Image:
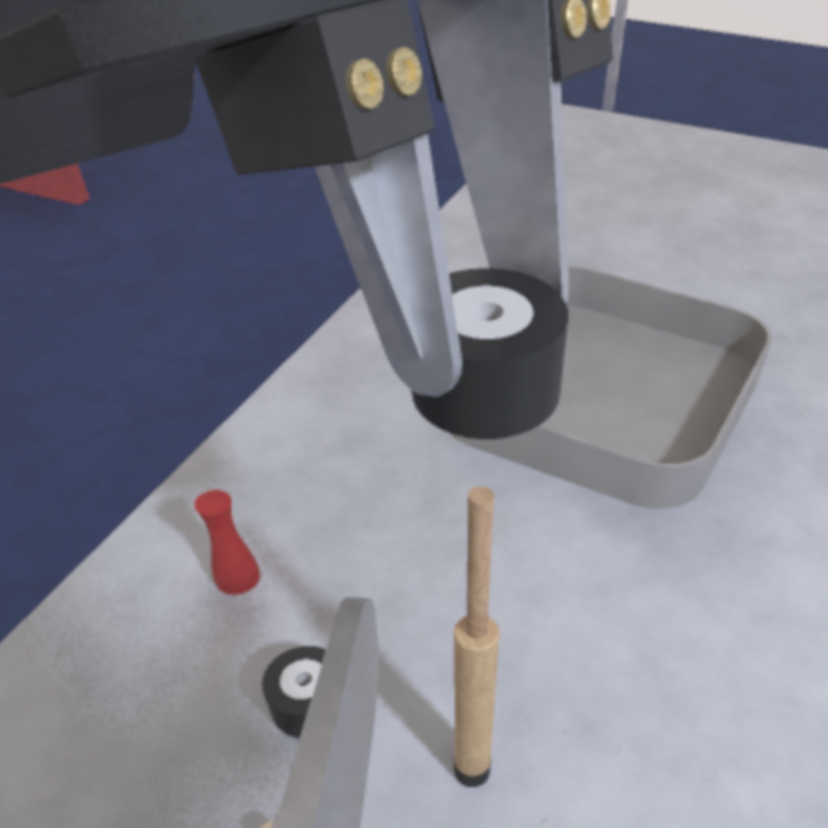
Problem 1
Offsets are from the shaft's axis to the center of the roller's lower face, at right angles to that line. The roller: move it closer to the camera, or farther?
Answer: Closer
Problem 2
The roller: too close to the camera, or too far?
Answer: Too far
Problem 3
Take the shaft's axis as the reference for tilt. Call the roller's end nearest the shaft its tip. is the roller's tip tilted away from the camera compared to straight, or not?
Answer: yes
